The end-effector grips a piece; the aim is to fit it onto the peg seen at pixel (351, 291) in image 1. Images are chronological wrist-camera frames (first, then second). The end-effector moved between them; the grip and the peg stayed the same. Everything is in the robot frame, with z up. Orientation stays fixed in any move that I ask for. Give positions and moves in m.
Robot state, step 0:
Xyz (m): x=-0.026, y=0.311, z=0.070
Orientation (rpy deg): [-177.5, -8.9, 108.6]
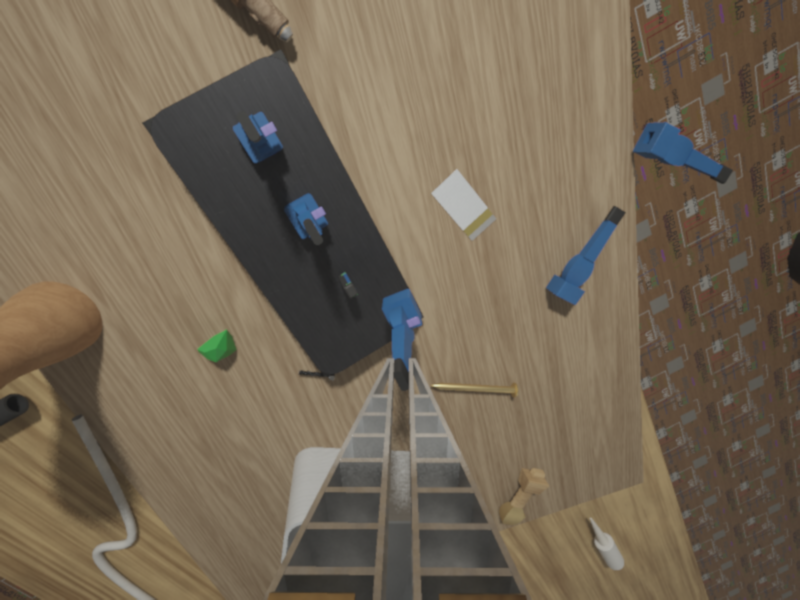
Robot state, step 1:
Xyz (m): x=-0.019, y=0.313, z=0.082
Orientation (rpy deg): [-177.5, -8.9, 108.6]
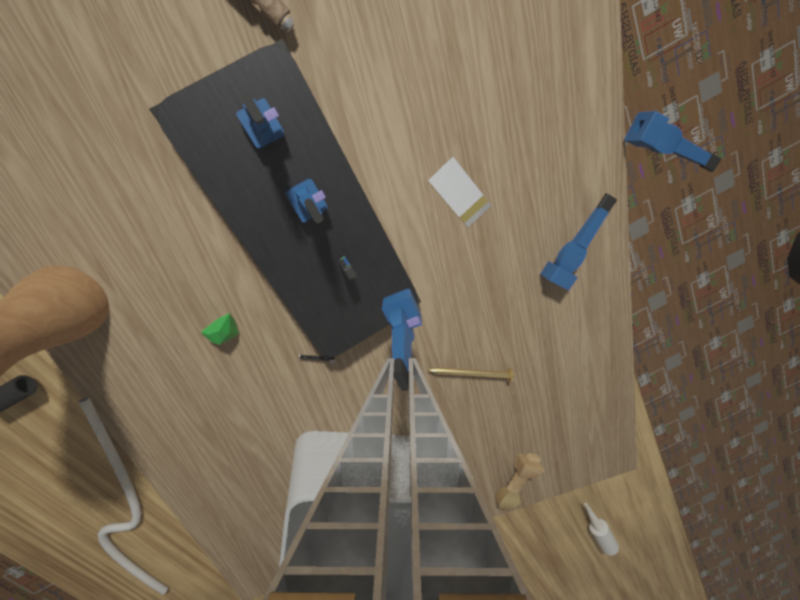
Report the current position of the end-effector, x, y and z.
x=-0.019, y=0.313, z=0.082
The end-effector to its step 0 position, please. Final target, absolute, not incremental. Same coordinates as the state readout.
x=-0.026, y=0.311, z=0.070
